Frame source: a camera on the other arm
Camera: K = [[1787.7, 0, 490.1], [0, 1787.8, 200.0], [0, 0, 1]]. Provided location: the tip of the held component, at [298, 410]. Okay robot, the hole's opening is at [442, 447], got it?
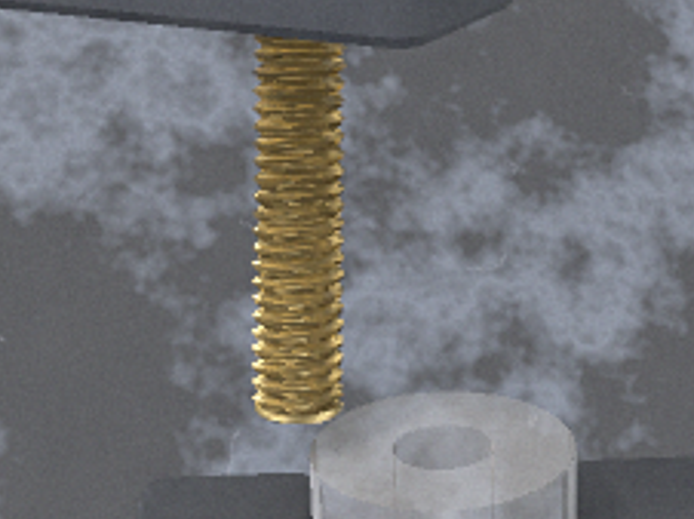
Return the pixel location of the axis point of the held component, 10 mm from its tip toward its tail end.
[299, 188]
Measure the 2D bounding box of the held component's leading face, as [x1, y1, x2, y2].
[253, 396, 342, 425]
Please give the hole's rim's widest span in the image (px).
100
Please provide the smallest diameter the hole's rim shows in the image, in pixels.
45
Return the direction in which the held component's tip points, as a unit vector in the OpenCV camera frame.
[-0.03, 0.98, 0.22]
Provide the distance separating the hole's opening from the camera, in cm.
8.0 cm
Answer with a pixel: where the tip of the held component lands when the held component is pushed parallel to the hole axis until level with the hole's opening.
[300, 450]
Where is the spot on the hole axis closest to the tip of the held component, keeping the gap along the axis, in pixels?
[441, 407]
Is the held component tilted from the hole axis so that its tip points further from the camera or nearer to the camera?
nearer
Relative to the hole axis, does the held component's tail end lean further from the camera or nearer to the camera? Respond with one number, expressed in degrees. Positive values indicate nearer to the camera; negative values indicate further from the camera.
-6
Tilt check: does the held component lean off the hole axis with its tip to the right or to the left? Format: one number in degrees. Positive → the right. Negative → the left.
-3
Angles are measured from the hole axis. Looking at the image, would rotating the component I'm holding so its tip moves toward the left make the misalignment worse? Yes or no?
Yes
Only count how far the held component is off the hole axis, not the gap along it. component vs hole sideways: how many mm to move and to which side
6 mm, right
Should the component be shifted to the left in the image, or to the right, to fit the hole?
It should be shifted to the right.
